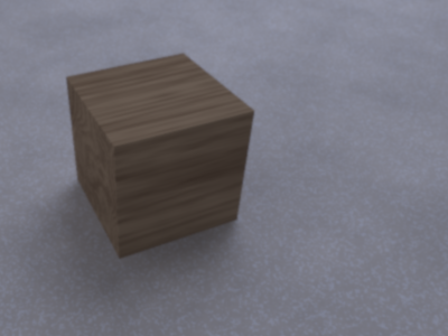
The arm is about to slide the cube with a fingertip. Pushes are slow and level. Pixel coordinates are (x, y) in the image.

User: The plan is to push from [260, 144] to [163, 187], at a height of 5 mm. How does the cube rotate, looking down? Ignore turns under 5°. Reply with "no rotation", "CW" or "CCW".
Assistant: no rotation

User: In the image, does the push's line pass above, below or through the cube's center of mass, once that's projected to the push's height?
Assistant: Through it

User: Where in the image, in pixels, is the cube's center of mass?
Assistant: [153, 149]

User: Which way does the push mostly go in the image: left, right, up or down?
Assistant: left
